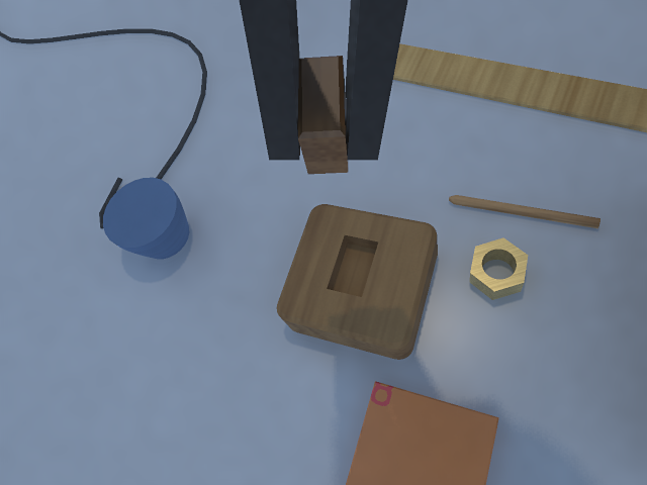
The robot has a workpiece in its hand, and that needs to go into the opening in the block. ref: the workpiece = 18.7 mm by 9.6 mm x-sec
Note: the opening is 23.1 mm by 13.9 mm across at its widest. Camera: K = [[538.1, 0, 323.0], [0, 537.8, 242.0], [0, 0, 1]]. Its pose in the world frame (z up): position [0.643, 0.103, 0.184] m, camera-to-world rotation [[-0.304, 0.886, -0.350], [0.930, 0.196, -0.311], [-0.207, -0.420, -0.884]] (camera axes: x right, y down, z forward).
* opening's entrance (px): (352, 265)
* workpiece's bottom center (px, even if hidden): (327, 139)
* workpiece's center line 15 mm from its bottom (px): (322, 108)
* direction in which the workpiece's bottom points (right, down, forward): [0.08, 0.26, 0.96]
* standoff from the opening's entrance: 0.0819 m
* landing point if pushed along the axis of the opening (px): (371, 266)
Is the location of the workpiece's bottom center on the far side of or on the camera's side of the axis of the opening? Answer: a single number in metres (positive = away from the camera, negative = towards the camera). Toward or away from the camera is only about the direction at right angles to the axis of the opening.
-0.0033
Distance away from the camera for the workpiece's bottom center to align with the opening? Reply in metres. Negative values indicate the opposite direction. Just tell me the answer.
+0.0033
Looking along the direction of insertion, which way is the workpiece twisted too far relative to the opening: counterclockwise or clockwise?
counterclockwise
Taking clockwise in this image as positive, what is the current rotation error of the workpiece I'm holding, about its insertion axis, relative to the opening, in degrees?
-17.6°
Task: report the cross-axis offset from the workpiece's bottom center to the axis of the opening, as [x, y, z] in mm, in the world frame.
[0.9, -7.0, 0.0]
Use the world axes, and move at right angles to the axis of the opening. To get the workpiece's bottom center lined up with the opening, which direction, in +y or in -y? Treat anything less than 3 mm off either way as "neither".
-y
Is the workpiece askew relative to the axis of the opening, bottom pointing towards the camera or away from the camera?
away
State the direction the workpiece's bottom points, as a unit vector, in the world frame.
[-0.13, -0.18, -0.98]
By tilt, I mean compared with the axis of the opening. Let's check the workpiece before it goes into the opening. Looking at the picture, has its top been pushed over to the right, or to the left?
Right
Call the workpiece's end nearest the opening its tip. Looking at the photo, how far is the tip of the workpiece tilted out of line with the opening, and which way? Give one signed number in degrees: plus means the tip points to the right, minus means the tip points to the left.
-3.9°
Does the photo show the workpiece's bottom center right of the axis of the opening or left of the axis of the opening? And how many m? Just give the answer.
0.0062 m right
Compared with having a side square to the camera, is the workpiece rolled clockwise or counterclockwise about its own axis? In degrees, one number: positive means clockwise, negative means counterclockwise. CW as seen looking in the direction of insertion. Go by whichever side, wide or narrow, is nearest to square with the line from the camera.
+7.1
